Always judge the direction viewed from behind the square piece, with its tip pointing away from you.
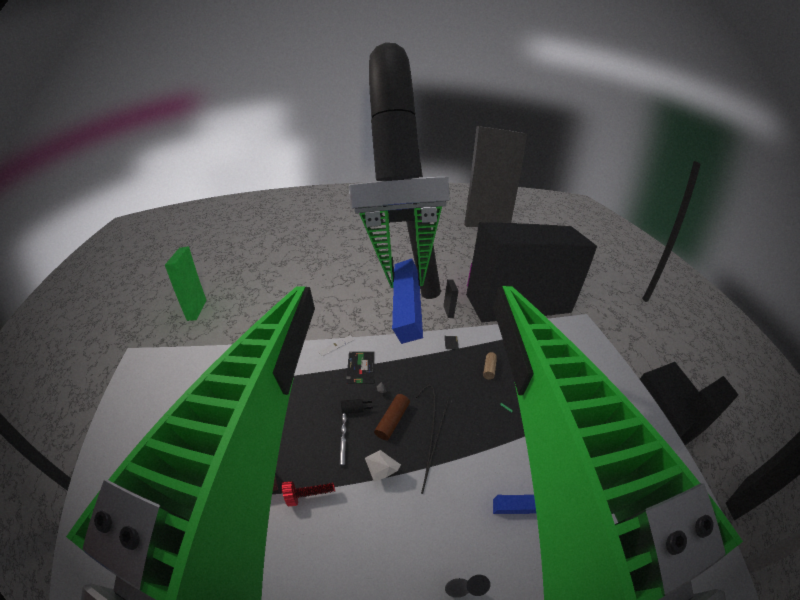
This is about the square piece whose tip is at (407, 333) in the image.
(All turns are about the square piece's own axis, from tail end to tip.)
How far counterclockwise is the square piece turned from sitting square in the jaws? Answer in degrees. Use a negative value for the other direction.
-17
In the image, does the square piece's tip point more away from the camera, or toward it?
toward
